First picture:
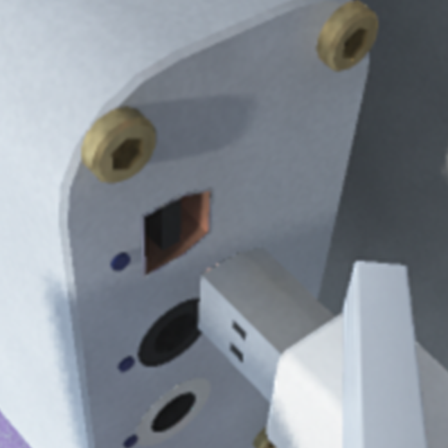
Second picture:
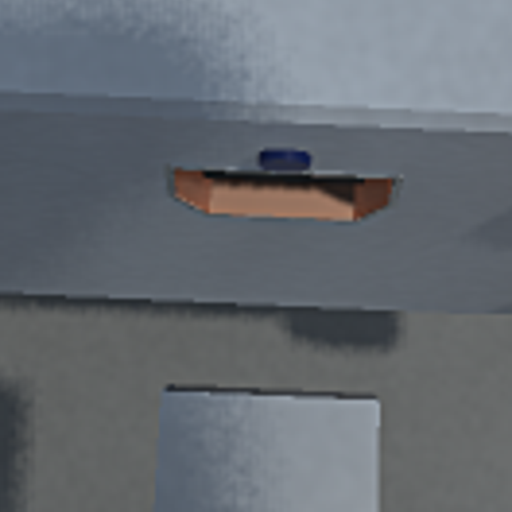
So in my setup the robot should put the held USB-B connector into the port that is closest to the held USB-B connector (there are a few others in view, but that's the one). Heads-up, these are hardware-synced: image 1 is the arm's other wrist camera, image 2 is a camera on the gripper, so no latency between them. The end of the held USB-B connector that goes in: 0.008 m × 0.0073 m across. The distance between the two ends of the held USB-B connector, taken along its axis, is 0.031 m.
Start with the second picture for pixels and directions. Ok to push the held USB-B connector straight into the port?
Yes. It's lined up and straight, so push it straight in.
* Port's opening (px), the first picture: [177, 229]
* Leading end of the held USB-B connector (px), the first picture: [228, 282]
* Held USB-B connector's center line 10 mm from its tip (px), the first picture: [299, 352]
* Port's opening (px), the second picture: [282, 195]
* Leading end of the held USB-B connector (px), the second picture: [270, 402]
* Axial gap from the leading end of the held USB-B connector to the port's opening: 8 mm
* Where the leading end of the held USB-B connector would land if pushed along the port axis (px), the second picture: [278, 195]
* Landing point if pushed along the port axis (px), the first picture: [177, 230]
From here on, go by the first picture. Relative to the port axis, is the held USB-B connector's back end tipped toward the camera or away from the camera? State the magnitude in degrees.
0 deg
